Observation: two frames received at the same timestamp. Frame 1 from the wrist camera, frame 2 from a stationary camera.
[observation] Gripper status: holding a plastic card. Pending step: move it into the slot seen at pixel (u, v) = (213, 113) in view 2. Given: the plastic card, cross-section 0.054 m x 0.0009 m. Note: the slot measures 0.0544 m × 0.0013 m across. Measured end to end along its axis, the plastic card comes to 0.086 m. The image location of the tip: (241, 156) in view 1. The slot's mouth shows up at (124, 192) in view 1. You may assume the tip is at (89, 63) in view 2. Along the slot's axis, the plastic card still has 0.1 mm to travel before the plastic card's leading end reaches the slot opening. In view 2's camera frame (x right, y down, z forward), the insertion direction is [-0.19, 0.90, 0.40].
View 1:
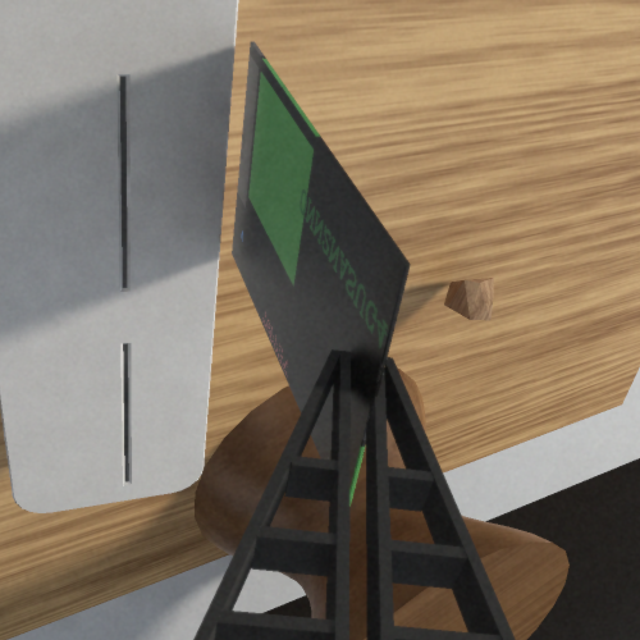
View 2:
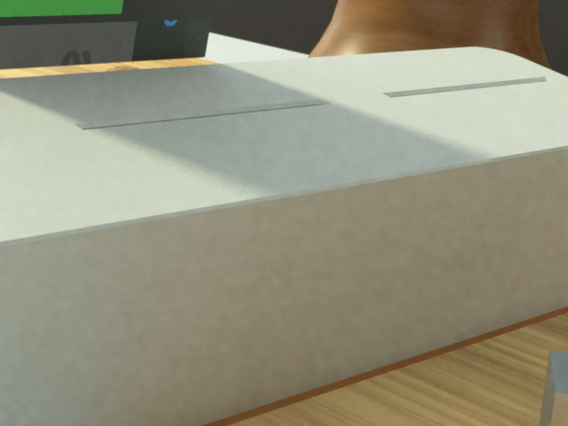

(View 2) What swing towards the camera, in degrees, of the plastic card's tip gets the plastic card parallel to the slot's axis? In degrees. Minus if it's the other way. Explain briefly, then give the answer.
If it were straight, the plastic card would be seen about 72° from end-on
It's seen about 72° from end-on
Its tail end leans 72 - 72 = 0°
Answer: 0

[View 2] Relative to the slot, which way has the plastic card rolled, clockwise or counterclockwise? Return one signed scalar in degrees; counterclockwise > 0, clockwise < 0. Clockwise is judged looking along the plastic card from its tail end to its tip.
0

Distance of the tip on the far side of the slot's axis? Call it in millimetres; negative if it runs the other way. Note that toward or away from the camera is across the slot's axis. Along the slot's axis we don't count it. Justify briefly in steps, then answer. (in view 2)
View 2: tip at (89, 63), slot at (213, 113)
View 1: tip at (241, 156), slot at (124, 192)
Let g be the gap along the axis, d the offset away from view 2's camera, and s the offset to the right in view 2
s ≈ -23.5 mm
In view 2 it looks 4.9 mm out along the axis: 0.94 g + 0.33 d + 0.02 s = 4.9
In view 1 it looks 28.2 mm across the axis (right is positive): 0.62 d - 0.78 s = 28.2
Solving: g = 0.1 mm, d = 15.9 mm
Answer: 15.9
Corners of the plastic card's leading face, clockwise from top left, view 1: (249, 47), (253, 47), (235, 248), (231, 248)
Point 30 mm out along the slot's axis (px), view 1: (146, 266)
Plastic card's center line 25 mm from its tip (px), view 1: (270, 210)
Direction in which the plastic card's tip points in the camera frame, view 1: [-0.35, -0.63, 0.70]
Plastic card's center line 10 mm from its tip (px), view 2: (95, 12)
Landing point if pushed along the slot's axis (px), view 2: (89, 64)
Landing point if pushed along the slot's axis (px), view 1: (241, 156)

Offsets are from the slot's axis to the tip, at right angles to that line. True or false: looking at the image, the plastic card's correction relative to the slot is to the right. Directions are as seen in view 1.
False

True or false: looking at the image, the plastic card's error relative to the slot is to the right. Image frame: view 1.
True
